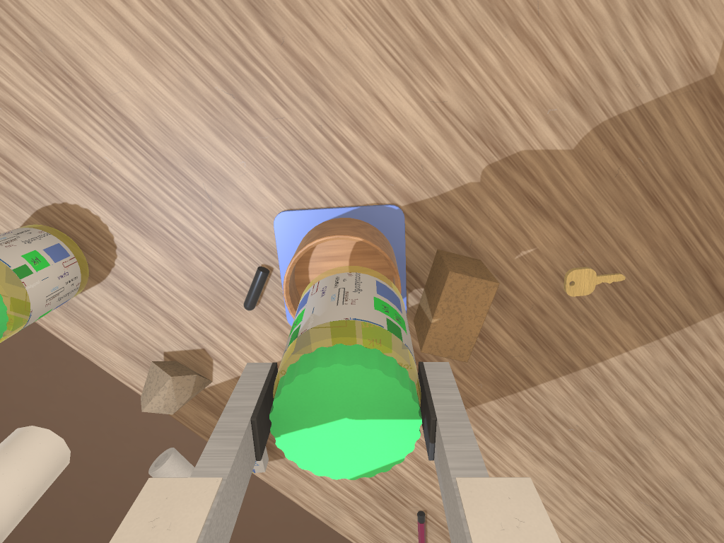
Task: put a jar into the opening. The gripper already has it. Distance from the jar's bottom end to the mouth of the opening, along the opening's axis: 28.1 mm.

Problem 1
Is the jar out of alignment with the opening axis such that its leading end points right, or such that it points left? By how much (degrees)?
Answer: 0°

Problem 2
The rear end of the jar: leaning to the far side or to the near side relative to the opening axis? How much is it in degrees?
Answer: 3° to the far side

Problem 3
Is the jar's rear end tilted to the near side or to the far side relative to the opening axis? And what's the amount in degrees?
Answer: 3° to the far side

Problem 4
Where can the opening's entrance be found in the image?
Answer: [342, 292]

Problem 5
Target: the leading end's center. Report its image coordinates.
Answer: [351, 312]

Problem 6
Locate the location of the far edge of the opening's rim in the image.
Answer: [337, 338]

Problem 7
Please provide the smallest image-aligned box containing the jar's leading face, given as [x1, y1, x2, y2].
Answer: [302, 267, 400, 353]

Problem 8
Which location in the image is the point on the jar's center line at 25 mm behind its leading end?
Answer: [350, 337]

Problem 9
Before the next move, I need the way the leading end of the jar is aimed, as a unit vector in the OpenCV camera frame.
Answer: [0.00, -0.40, 0.91]

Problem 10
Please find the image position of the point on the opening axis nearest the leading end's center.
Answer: [339, 312]

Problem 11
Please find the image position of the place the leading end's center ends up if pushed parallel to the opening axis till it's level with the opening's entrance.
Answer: [353, 292]
